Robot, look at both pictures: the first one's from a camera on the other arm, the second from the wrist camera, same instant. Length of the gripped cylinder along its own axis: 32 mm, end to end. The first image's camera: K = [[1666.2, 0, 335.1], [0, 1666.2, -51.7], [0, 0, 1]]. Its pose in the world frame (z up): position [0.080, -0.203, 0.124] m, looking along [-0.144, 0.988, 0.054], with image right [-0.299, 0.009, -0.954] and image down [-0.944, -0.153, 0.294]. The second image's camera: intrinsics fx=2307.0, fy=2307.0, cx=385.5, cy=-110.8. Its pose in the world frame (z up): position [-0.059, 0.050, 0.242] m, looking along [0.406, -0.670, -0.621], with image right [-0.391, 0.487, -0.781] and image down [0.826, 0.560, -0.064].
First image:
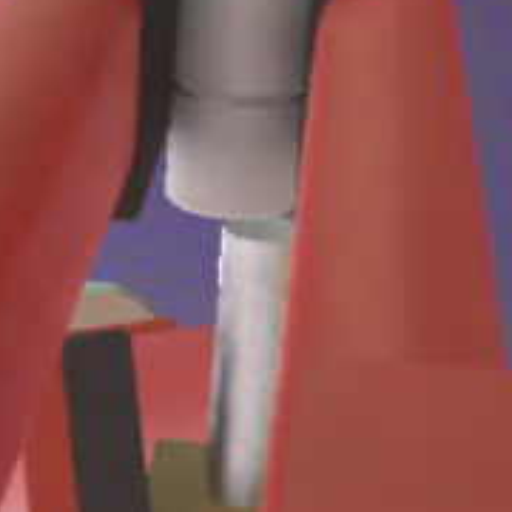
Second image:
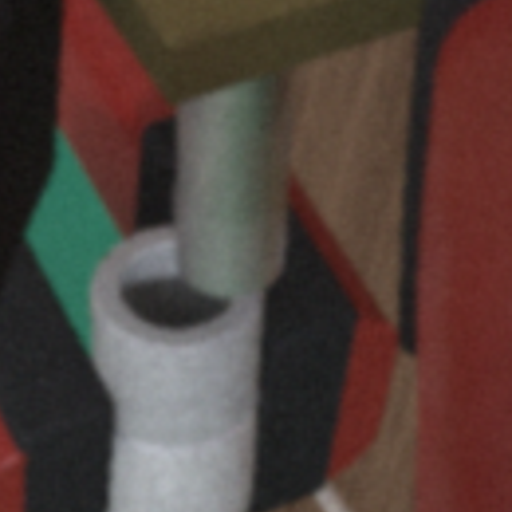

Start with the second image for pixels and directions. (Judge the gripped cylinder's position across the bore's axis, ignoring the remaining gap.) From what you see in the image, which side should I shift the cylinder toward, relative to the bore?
The left

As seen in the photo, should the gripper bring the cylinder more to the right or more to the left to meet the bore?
It should bring it more to the left.
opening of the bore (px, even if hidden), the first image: x=232, y=199
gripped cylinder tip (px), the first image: x=264, y=228
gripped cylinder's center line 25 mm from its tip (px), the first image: x=245, y=475
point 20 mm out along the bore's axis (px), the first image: x=217, y=401
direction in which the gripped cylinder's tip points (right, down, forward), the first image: [0.08, -0.98, -0.16]
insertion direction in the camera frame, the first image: [0.08, -0.98, -0.15]
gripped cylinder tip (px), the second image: x=229, y=256
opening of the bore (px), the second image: x=177, y=284
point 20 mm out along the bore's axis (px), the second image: x=182, y=80
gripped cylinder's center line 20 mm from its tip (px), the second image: x=238, y=48
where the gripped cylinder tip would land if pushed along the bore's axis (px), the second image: x=228, y=287
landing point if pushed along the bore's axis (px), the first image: x=267, y=196

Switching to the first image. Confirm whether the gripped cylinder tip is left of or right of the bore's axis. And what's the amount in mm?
right, 3 mm

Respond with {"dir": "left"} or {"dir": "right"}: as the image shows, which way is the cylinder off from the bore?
{"dir": "right"}

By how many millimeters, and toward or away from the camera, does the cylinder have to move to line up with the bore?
2 mm toward the camera.
